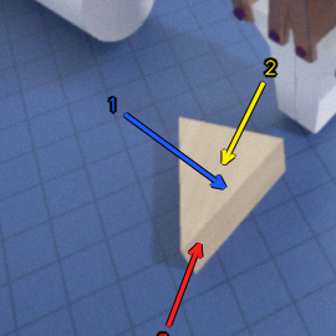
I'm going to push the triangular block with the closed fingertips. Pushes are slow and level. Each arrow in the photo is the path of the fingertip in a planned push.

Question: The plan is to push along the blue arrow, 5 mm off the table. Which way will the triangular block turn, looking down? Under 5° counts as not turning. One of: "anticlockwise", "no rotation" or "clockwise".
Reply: clockwise
